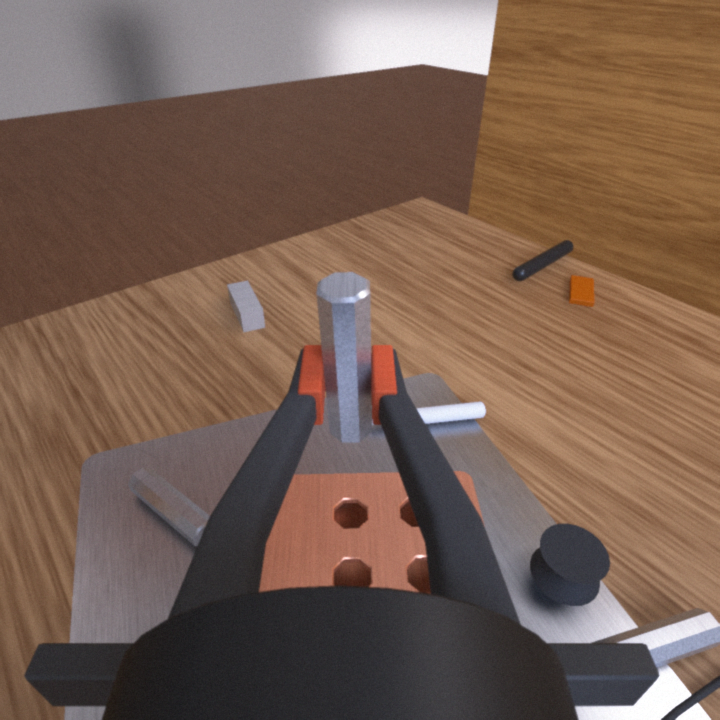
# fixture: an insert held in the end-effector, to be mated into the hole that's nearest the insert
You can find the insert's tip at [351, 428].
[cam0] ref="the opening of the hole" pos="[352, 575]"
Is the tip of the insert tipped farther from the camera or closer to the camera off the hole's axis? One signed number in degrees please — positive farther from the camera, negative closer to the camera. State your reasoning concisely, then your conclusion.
If it were straight, the insert would be seen about 45° from end-on
It's seen about 41° from end-on
Its rear end leans 45 - 41 = 4° closer to the camera, so its tip points farther from the camera
=> 4

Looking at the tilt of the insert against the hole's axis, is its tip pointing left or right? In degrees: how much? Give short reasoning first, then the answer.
Tip at [351, 428]
50 mm back along its center line: [344, 309]
If it were straight, that would be at [350, 303]
The difference has a component of 5.4 px left
At about 3.54 px/mm, that's 5.4 / 3.54 = 1.5 mm
Its rear end leans asin(1.5 / 50) = 2° that way, so its tip points right
=> Right, 2°

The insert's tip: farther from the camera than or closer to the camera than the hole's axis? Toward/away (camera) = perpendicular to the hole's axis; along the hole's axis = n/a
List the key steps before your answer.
Tip at [351, 428], hole at [352, 575]
Gap along the axis ≈ 84.4 mm
Pushed straight in, it lands at [352, 561]
Its miss has a component of 13.9 px farther from the camera
Scale that way ≈ 2.11 px/mm
Offset = 13.9 / 2.11 = 6.6 mm
=> Farther

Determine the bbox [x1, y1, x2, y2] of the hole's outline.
[333, 558, 371, 594]

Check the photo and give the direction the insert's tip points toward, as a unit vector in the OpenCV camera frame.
[0.03, 0.75, 0.66]

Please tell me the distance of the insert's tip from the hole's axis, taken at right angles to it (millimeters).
6.6 mm
